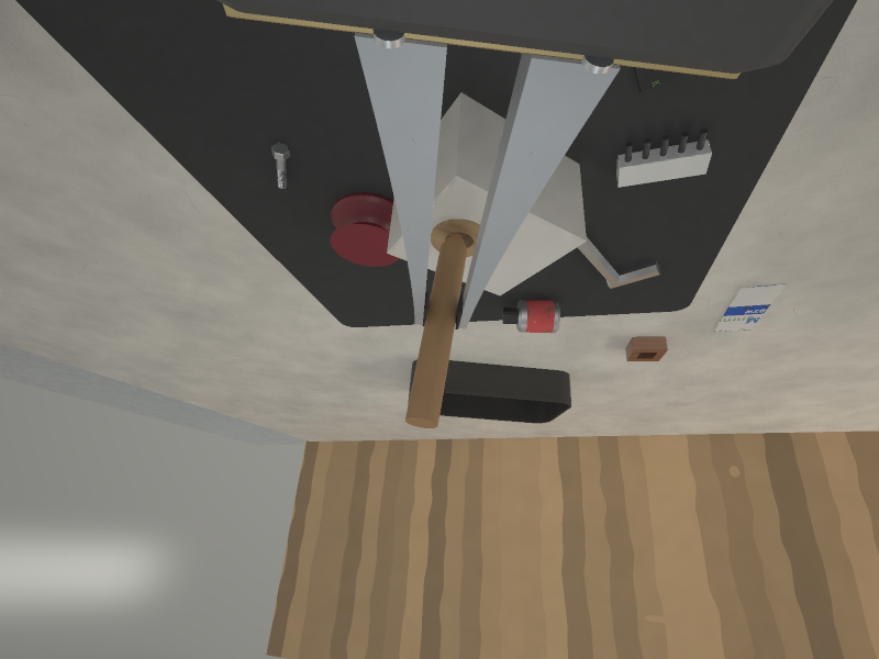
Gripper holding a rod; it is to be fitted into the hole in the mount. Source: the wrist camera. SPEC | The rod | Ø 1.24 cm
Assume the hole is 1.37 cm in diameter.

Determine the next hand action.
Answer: Tilt the rod's tail end 6° right and 4° away from the camera, pivoting on its leading end. Move the rod 1.4 mm right and 4.0 mm away from the camera. Then guide it straight in.
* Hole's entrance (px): [459, 241]
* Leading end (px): [456, 236]
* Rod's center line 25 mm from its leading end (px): [448, 280]
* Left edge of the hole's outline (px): [444, 240]
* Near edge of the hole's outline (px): [459, 232]
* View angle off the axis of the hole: 54°
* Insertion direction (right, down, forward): [0.05, -0.91, 0.42]
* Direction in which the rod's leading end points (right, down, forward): [0.15, -0.87, 0.47]
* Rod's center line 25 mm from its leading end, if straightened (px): [453, 282]
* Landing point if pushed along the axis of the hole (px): [456, 235]
